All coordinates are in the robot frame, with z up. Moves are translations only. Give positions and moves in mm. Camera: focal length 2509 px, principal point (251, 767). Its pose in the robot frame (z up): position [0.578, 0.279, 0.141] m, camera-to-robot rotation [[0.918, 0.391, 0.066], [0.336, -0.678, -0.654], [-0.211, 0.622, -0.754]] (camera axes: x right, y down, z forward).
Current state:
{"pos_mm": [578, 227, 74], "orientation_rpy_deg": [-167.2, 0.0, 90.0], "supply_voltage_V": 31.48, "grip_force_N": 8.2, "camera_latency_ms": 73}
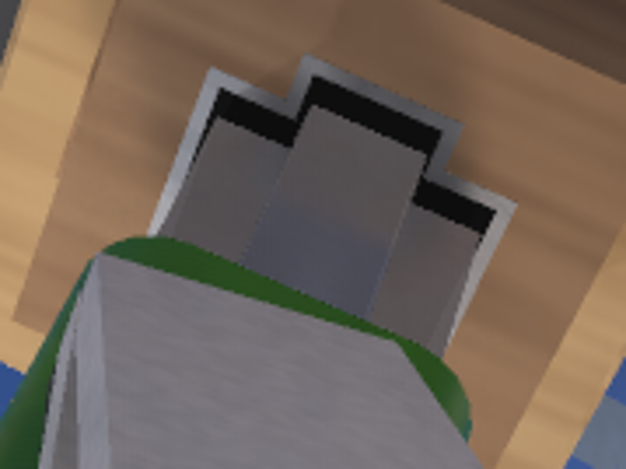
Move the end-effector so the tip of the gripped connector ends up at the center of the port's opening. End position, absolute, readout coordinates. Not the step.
[578, 227, 73]
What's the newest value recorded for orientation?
[-167.2, 0.0, 90.0]
